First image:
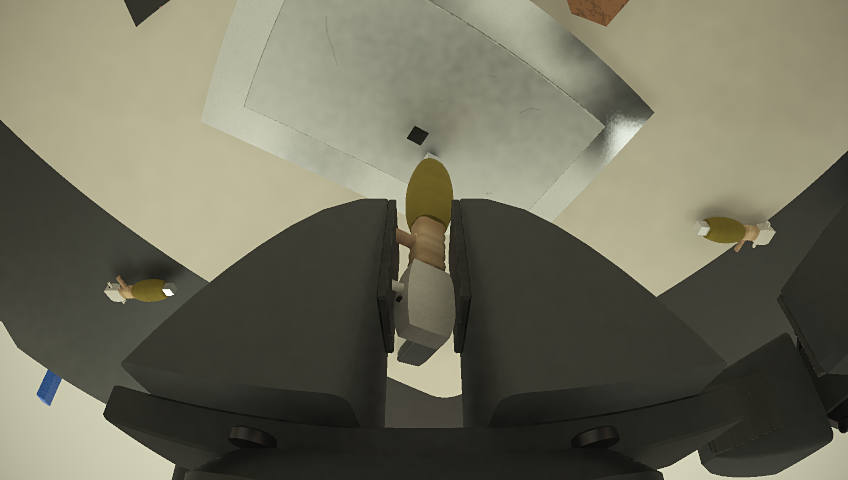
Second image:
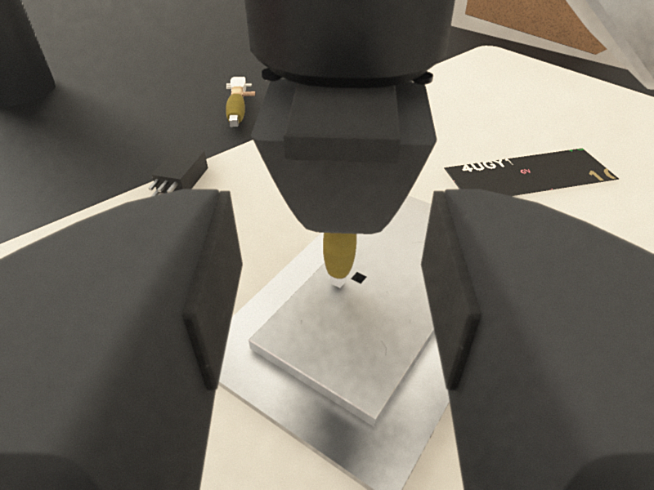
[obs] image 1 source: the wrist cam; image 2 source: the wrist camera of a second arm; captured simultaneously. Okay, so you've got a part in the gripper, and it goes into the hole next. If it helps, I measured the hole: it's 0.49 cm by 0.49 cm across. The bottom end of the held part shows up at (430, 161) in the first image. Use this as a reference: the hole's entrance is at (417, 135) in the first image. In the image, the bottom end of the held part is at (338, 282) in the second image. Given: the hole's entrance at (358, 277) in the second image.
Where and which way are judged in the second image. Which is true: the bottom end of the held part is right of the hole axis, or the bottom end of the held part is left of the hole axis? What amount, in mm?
Left, 8.0 mm
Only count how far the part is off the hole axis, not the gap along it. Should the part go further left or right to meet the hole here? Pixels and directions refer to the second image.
right
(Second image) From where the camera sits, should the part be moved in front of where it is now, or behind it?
behind
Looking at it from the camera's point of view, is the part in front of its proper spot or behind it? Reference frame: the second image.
front
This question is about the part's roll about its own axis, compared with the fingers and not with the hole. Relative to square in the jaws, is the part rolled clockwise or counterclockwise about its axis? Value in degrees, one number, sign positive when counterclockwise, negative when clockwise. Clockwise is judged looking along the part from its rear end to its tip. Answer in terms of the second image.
-30
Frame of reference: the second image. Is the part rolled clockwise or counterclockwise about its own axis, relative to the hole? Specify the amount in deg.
Counterclockwise, 1 degree
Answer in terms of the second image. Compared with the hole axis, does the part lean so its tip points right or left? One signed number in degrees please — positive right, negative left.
-1
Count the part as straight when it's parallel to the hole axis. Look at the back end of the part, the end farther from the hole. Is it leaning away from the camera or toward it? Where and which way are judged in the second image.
Away
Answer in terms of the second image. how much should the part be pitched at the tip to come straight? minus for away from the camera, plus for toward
-2°
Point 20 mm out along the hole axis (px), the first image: (416, 170)
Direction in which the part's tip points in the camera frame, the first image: [0.03, -0.65, 0.76]
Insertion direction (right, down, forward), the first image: [0.00, -0.66, 0.75]
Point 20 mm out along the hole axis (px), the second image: (360, 240)
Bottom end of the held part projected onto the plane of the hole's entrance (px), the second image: (338, 284)
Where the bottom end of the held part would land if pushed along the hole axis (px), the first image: (430, 159)
